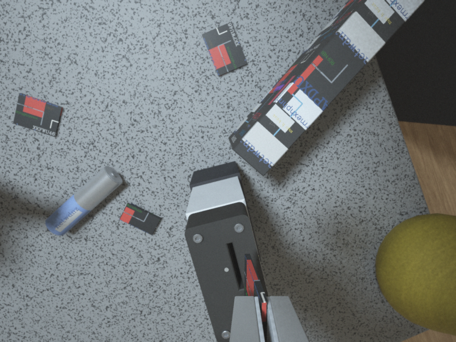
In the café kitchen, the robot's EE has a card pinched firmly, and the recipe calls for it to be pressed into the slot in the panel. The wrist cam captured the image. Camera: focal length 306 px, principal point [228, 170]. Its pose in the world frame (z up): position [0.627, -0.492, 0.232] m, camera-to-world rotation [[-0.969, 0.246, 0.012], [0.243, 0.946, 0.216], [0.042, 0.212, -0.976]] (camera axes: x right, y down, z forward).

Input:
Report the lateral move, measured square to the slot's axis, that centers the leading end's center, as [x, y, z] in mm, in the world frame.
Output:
[4.1, 2.4, 0.0]
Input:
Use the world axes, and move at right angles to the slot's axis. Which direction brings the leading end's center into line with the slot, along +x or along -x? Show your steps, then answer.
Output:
Move right ≈ -3.8 mm, along [-1.00, 0.10, 0.00]
Move farther from the camera ≈ 2.8 mm, along [0.10, 1.00, 0.00]
x: -3.8 × -1.0 + 2.8 × 0.1 = 4.1 mm
=> +x
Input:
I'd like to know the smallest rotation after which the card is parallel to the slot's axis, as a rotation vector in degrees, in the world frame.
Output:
[0, 4, 0]
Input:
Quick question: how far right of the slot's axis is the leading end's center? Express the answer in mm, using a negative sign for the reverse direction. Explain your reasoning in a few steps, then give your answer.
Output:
Leading end at [246, 280], slot at [236, 267]
Gap along the axis ≈ 16.6 mm
Pushed straight in, it lands at [243, 260]
Its miss has a component of 8.2 px right
Scale that way ≈ 2.14 px/mm
Offset = 8.2 / 2.14 = 3.8 mm
=> +3.8
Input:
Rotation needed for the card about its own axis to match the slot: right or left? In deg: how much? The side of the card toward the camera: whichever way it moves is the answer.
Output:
14° left
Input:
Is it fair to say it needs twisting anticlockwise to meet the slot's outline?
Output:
Yes
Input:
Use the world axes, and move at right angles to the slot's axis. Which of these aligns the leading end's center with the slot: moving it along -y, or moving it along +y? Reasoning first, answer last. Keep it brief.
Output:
Move right ≈ -3.8 mm, along [-1.00, 0.10, 0.00]
Move farther from the camera ≈ 2.8 mm, along [0.10, 1.00, 0.00]
y: -3.8 × 0.1 + 2.8 × 1.0 = 2.4 mm
=> +y
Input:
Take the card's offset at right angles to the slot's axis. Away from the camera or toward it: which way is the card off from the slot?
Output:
toward
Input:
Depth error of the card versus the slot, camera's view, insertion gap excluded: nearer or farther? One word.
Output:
nearer
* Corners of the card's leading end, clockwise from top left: [244, 253], [249, 253], [249, 306], [244, 306]
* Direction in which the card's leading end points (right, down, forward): [-0.11, -0.20, 0.97]
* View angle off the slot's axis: 30°
